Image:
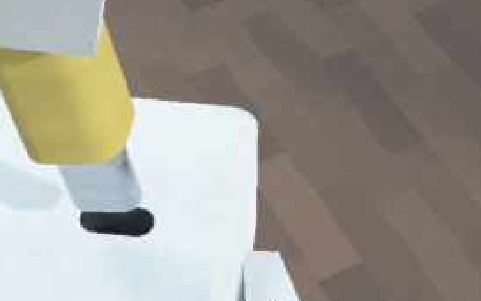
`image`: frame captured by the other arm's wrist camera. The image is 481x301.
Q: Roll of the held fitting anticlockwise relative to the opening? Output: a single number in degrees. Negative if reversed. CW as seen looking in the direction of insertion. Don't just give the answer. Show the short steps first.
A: Across its tip, its midline runs from (74, 199) to (143, 199)
Matched to the opening, that would run from (74, 201) to (143, 198)
So it's rolled about 3° clockwise
Answer: -3
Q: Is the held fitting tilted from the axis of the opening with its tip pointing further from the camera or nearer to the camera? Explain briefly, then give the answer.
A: Tip at (108, 199)
10 mm back along its center line: (75, 114)
If it were straight, that would be at (99, 119)
The difference has a component of 9.7 px further from the camera
At about 9.38 px/mm, that's 9.7 / 9.38 = 1.0 mm
Its back end leans asin(1.0 / 10) = 6° that way, so its tip points nearer to the camera
Answer: nearer
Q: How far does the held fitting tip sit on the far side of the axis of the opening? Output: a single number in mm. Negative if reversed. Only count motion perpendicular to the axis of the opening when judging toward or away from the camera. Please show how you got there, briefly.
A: Tip at (108, 199), opening at (116, 220)
Gap along the axis ≈ 4.6 mm
Pushed straight in, it lands at (112, 233)
Its miss has a component of 12.9 px nearer to the camera
Scale that way ≈ 9.36 px/mm
Offset = 12.9 / 9.36 = 1.4 mm
Answer: -1.4
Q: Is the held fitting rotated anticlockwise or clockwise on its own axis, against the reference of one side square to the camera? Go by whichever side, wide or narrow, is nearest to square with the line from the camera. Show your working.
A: Across its tip, its midline runs from (74, 199) to (143, 199)
Square to the camera, that would run from (74, 214) to (142, 185)
So it's rolled about 31° clockwise
Answer: clockwise
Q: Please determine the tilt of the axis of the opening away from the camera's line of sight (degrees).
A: 37°
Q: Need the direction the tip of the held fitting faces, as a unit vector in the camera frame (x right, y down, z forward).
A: [0.22, 0.80, 0.56]
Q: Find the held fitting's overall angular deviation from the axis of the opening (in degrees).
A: 12°
